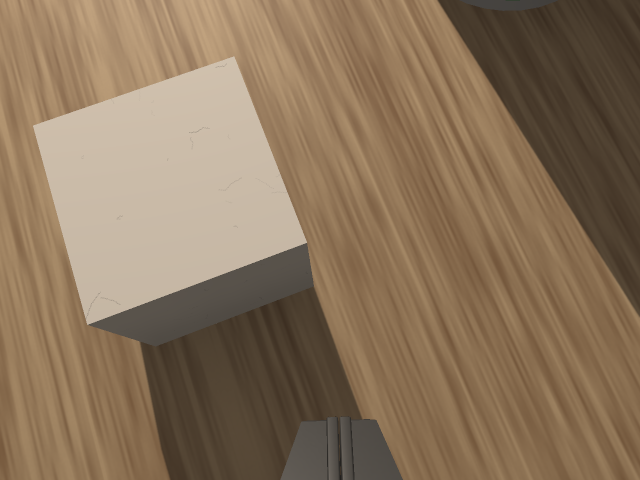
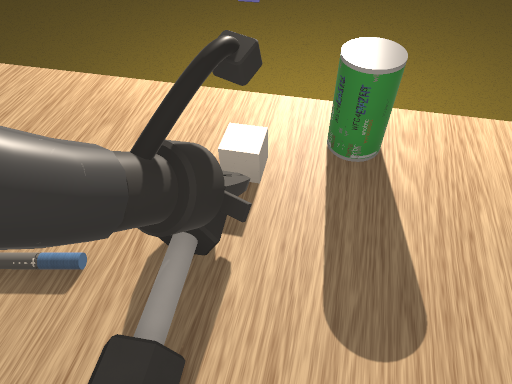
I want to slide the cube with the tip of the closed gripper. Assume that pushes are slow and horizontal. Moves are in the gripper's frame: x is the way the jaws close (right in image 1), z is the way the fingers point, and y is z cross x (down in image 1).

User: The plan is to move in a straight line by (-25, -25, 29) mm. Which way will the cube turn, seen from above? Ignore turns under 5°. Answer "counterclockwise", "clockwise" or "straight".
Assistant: straight
